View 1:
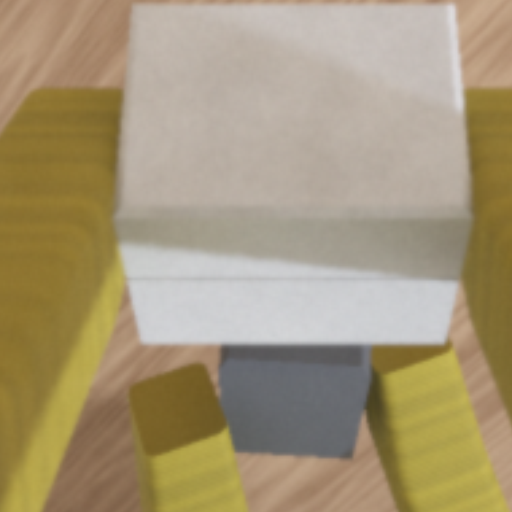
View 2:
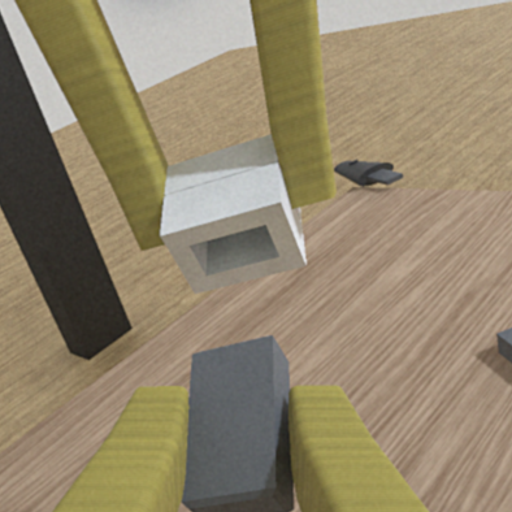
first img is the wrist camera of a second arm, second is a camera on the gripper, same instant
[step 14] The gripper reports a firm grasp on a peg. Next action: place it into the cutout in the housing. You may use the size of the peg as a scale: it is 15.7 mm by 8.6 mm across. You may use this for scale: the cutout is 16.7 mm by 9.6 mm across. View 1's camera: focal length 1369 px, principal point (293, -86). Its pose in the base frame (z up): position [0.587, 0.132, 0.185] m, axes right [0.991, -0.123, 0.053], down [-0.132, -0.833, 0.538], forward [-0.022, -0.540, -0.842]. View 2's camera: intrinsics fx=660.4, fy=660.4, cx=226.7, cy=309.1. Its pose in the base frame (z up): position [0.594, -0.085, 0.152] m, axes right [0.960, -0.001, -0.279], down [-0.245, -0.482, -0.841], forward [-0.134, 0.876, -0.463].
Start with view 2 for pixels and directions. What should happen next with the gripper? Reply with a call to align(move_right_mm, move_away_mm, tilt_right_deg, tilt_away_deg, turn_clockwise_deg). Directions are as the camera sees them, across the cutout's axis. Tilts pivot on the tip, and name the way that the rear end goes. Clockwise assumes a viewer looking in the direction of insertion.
align(-1.0, -1.7, 1, -2, 3)
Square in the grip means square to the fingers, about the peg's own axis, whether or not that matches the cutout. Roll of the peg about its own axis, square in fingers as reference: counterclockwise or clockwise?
Counterclockwise
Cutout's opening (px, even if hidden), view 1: (293, 240)
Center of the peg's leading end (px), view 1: (296, 330)
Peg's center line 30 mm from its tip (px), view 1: (288, 420)
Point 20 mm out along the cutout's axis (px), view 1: (293, 328)
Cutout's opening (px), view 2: (234, 251)
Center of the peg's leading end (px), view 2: (240, 353)
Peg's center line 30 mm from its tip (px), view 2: (237, 510)
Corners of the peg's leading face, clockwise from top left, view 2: (199, 351), (269, 335), (282, 356), (213, 371)
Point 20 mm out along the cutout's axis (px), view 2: (235, 324)
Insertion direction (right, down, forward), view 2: [0.01, -0.75, 0.66]
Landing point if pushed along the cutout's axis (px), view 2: (239, 257)
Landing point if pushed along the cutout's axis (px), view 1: (297, 220)
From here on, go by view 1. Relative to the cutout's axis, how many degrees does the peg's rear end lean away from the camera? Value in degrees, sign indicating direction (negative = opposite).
1
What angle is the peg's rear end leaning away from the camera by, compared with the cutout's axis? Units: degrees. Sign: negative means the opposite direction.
1
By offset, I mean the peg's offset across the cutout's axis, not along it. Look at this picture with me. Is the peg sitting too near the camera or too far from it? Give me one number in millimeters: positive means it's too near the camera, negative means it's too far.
-2.0 mm
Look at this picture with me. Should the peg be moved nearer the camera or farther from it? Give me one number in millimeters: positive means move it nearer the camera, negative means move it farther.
+2.0 mm
